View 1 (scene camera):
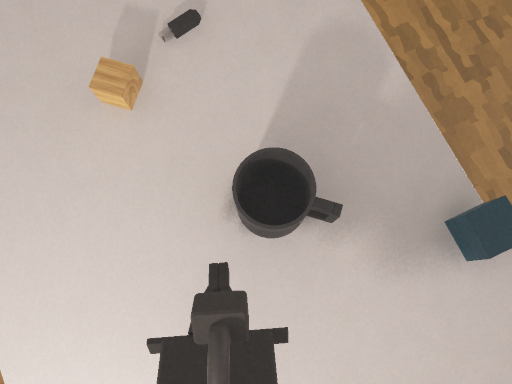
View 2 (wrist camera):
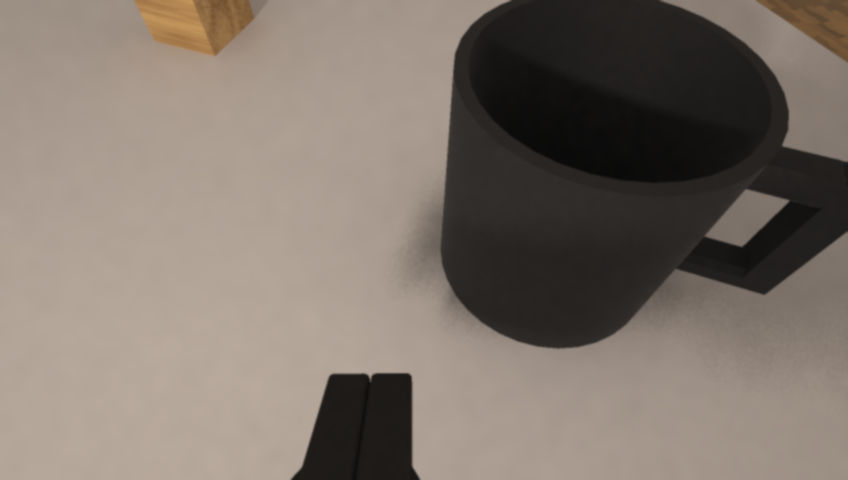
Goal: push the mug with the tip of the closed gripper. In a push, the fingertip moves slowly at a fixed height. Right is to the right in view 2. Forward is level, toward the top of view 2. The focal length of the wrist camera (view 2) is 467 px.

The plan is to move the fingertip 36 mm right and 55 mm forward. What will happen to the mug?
It slides, and turns clockwise by about 10° (seen from above).
